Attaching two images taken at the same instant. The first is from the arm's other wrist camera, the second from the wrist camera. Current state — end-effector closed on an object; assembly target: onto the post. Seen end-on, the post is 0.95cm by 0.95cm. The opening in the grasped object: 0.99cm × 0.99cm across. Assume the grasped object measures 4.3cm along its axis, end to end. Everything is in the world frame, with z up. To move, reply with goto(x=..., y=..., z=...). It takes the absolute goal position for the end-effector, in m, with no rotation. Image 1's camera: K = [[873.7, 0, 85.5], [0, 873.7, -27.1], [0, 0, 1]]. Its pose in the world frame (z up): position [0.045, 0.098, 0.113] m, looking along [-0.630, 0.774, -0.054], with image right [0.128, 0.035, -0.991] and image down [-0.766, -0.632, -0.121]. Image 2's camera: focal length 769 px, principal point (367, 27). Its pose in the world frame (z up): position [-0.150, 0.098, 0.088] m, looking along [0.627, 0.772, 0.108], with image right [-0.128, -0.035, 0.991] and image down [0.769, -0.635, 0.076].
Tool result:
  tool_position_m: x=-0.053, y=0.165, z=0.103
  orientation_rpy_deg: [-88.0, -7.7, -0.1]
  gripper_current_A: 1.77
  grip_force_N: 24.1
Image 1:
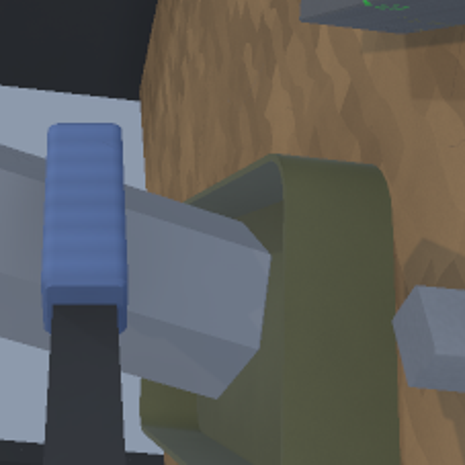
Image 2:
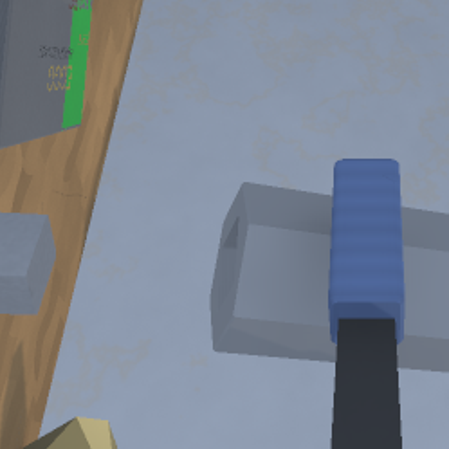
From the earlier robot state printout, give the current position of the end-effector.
x=-0.053, y=0.165, z=0.103
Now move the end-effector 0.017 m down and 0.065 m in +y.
goto(x=-0.053, y=0.230, z=0.086)
